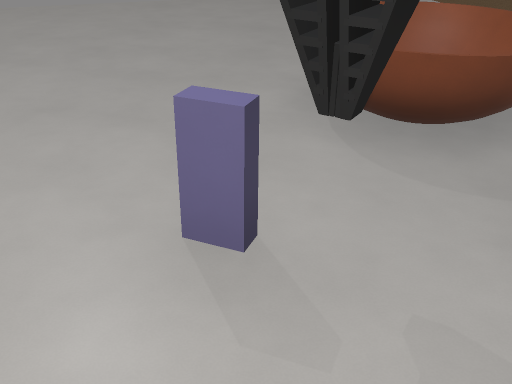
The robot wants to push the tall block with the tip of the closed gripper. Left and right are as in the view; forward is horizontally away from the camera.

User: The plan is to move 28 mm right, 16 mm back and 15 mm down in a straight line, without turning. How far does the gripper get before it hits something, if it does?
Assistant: All the way
